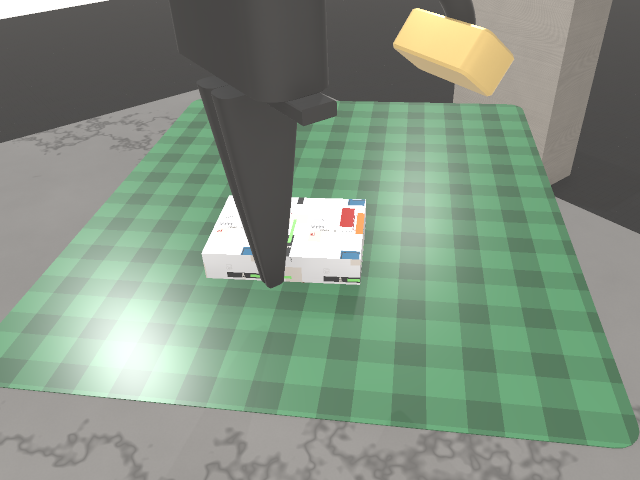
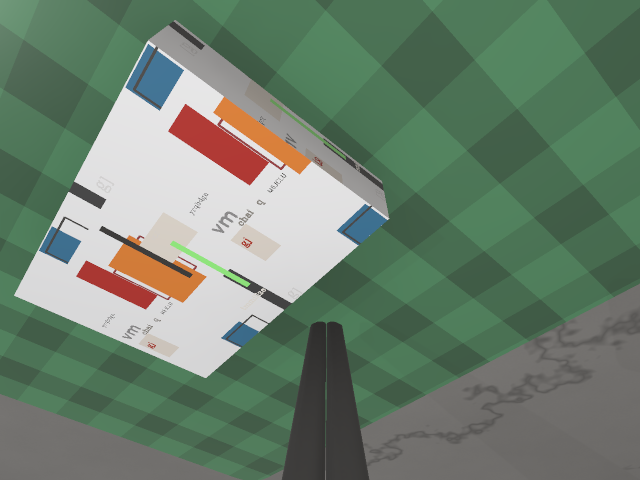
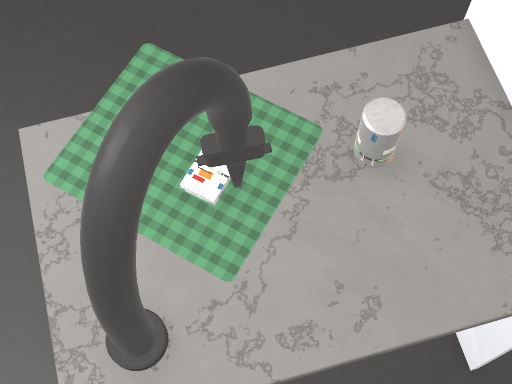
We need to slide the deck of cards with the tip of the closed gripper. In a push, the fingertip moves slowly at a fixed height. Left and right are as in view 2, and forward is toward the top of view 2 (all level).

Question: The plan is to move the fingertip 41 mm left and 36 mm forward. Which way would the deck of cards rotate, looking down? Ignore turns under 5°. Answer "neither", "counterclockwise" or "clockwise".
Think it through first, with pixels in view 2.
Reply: The push goes from (326, 329) to (175, 240).
In view 2, it goes mostly left.
The center of mass is at (194, 239). Projected to the push's height, it's at (189, 250).
The push's line passes through the center of mass.
Pushing left, through the center of mass, slides it with almost no turn.
Answer: neither

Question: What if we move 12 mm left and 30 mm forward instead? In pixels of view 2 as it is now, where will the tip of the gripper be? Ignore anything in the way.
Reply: (283, 257)

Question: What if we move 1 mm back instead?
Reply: (326, 330)

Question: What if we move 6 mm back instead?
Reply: (326, 341)

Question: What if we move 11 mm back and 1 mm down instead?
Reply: (326, 347)
